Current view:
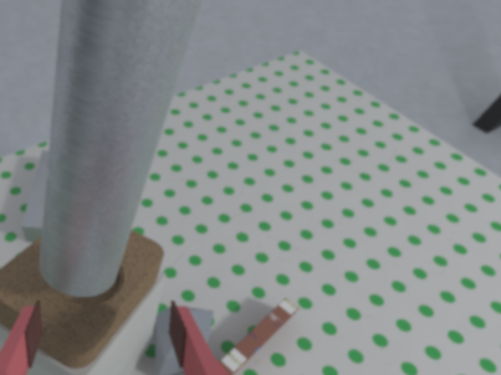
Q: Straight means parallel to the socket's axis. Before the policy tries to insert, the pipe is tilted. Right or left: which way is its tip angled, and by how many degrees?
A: Left, 5 degrees

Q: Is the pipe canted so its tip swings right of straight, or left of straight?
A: Left

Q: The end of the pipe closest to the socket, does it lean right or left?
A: It leans left.

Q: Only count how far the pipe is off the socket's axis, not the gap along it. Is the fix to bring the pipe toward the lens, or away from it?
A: Away from the lens, 15 mm.

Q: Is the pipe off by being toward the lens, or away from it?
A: Toward the lens, 15 mm.

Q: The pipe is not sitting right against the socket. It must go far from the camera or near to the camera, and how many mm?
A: Far from the camera, by 15 mm.

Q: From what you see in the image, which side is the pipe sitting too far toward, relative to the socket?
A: The left

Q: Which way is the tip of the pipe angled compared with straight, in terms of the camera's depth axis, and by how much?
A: Toward the camera, 2°

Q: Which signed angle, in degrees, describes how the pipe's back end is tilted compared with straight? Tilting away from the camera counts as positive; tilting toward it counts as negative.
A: +2°
